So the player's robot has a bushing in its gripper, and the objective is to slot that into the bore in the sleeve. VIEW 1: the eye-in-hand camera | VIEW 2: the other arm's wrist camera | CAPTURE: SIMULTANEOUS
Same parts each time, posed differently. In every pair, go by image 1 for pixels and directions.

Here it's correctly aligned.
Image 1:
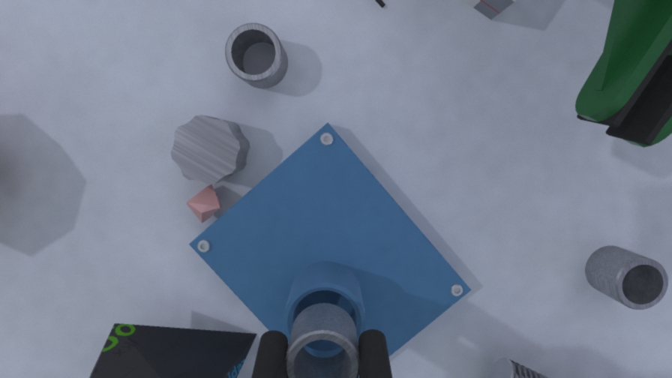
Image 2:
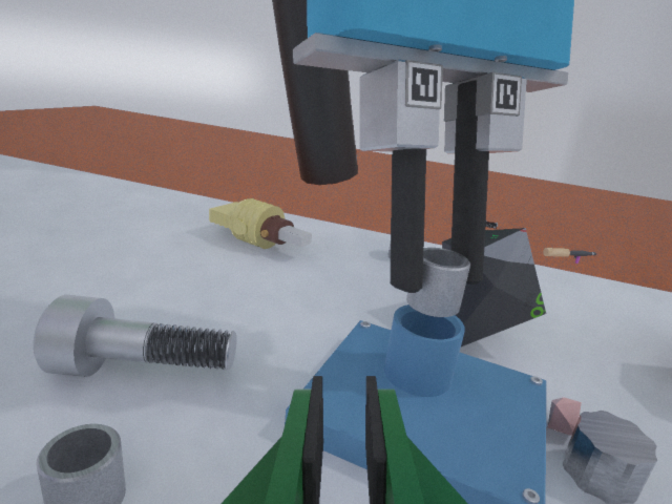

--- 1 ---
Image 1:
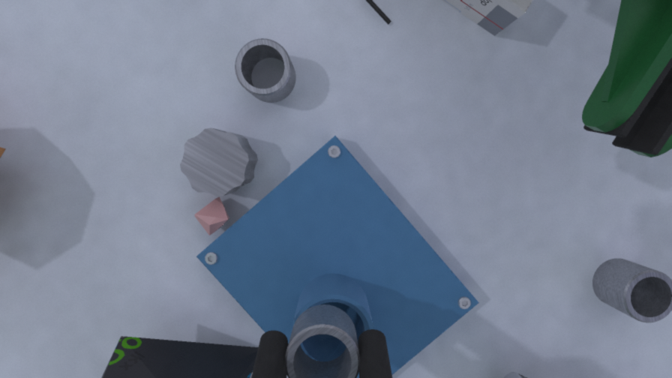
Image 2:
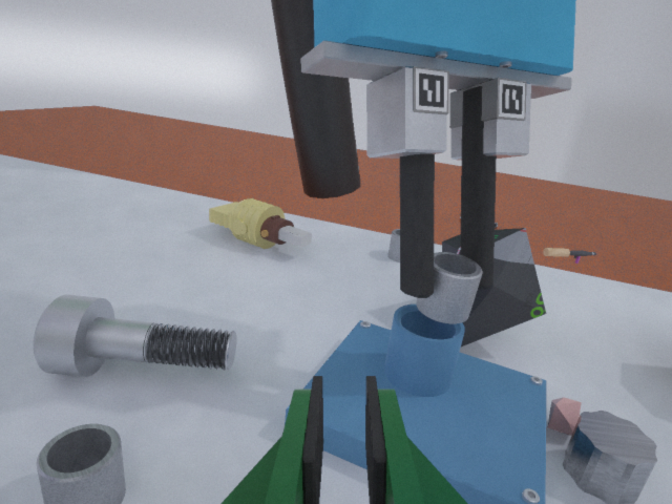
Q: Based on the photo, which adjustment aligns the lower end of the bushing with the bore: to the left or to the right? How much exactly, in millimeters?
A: Right, 4 mm
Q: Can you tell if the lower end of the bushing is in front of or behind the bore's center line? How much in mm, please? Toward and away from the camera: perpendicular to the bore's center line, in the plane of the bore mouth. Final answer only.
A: In front, 3 mm
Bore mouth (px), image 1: (332, 335)
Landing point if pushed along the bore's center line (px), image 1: (324, 327)
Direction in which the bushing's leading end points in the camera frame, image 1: [-0.01, -0.01, 1.00]

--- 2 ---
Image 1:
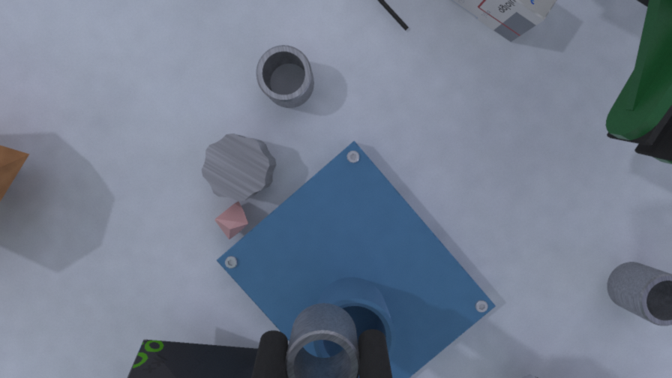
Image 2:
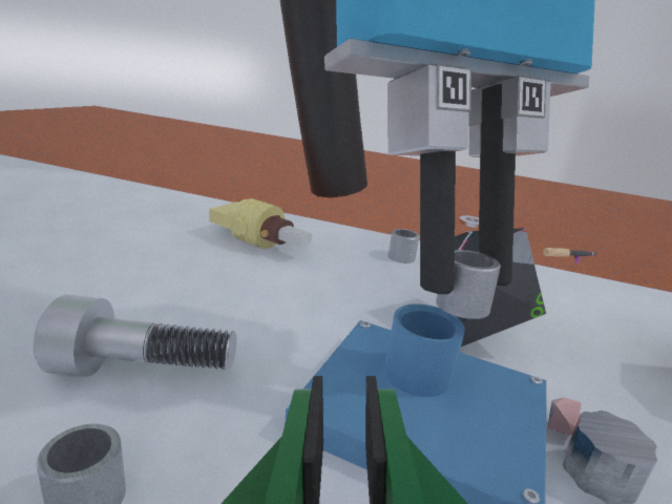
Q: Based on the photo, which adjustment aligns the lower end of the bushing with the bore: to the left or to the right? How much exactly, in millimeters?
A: Right, 12 mm
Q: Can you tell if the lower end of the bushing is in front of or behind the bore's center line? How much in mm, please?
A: In front, 7 mm
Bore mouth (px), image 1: (354, 338)
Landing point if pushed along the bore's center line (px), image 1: (324, 323)
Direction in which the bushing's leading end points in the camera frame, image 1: [-0.01, -0.11, 0.99]

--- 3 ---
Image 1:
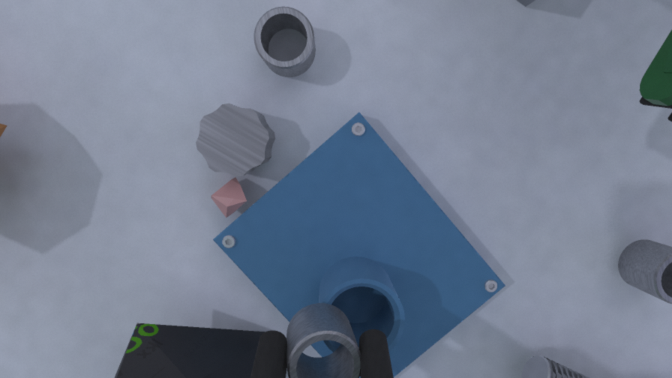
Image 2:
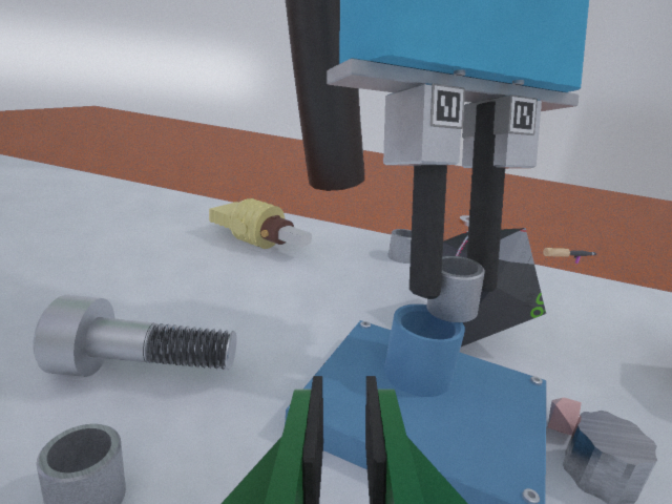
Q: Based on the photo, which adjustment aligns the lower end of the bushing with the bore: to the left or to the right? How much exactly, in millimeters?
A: Right, 17 mm
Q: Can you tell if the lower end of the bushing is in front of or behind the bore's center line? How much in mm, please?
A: Behind, 3 mm
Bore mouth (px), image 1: (361, 320)
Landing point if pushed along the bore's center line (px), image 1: (319, 331)
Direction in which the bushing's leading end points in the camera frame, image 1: [-0.13, -0.12, 0.98]

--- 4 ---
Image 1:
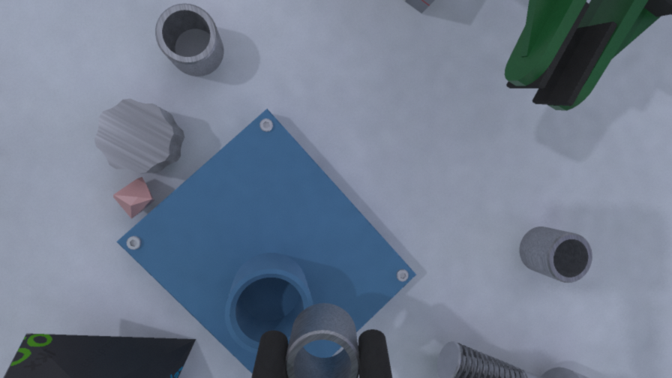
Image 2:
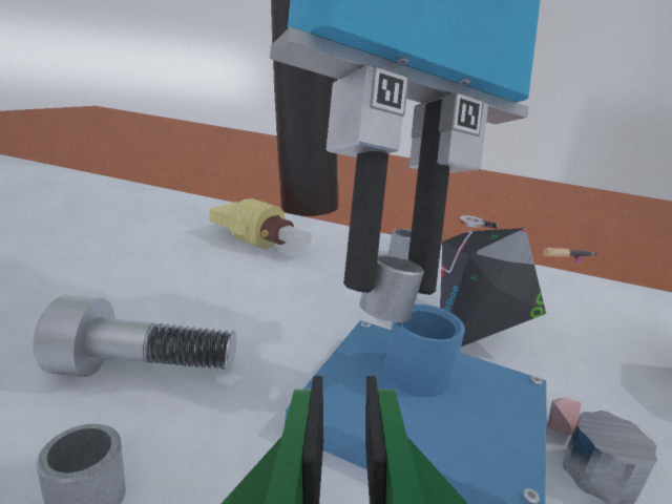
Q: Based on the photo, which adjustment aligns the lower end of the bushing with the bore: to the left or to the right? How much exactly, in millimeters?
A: Left, 19 mm
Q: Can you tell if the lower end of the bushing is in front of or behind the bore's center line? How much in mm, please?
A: Behind, 11 mm
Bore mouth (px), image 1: (269, 312)
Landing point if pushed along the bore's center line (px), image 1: (322, 329)
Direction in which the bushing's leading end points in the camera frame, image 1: [-0.01, -0.11, 0.99]

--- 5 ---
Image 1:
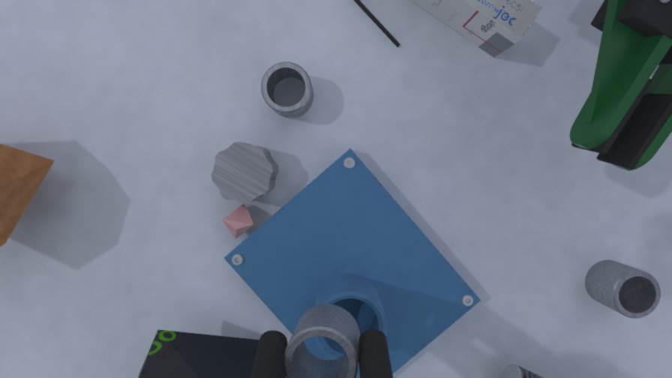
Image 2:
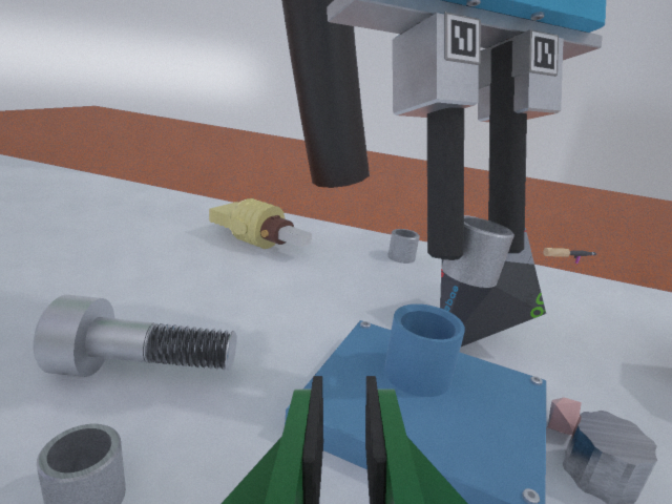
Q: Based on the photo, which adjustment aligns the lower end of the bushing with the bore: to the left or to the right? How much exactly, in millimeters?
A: Right, 10 mm
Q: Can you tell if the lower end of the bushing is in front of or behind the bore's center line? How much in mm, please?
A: In front, 9 mm
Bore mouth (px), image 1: (350, 328)
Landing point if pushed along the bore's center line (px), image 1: (328, 310)
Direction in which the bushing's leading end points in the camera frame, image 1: [0.09, -0.05, 1.00]
